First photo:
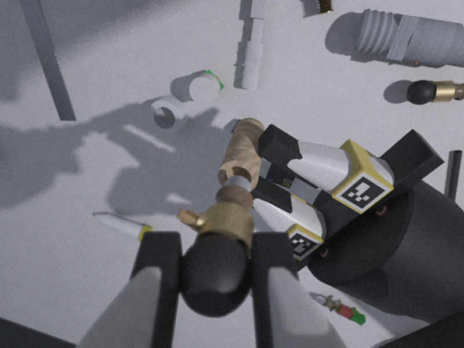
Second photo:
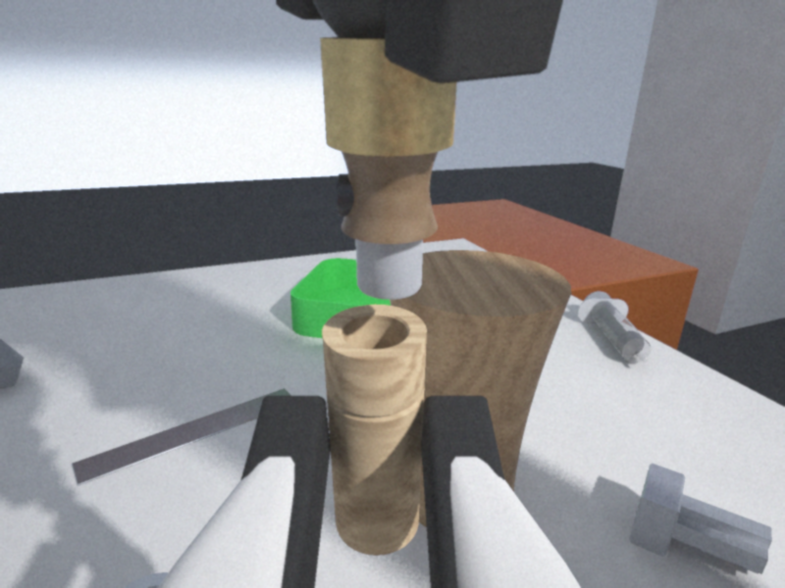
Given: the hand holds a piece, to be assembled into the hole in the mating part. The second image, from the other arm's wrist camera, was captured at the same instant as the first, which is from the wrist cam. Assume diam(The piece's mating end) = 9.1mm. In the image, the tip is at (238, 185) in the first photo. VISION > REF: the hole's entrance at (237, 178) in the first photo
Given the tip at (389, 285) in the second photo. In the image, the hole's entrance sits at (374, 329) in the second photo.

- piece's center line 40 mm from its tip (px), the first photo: (214, 277)
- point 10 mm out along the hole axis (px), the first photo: (233, 193)
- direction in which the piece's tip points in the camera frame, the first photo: [0.17, -0.54, 0.83]
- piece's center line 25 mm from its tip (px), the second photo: (389, 96)
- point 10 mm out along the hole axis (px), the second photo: (373, 268)
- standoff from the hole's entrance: 7.4 mm
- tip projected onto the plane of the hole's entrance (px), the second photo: (389, 329)
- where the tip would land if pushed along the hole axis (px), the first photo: (241, 174)
